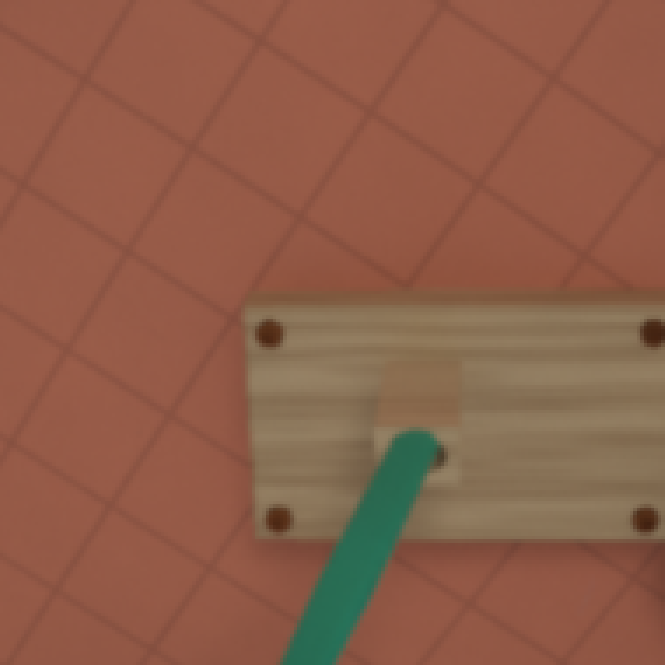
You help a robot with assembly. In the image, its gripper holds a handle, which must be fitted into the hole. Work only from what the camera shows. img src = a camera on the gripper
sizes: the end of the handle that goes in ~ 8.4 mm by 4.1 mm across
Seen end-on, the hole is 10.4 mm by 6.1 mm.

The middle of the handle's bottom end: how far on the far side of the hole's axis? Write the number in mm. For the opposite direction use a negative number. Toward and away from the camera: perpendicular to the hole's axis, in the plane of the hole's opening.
-4
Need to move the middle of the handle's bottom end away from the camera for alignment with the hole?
yes
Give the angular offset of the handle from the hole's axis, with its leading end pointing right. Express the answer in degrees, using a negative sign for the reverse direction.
+8.2
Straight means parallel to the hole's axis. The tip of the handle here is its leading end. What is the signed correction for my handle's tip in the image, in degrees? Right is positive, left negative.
-8.2°
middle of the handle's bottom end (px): [419, 435]
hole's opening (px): [418, 456]
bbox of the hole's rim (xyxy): [389, 440, 446, 472]
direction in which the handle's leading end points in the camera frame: [0.25, -0.35, 0.90]
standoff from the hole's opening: 1 mm
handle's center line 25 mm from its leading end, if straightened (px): [415, 492]
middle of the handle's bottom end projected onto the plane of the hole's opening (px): [419, 433]
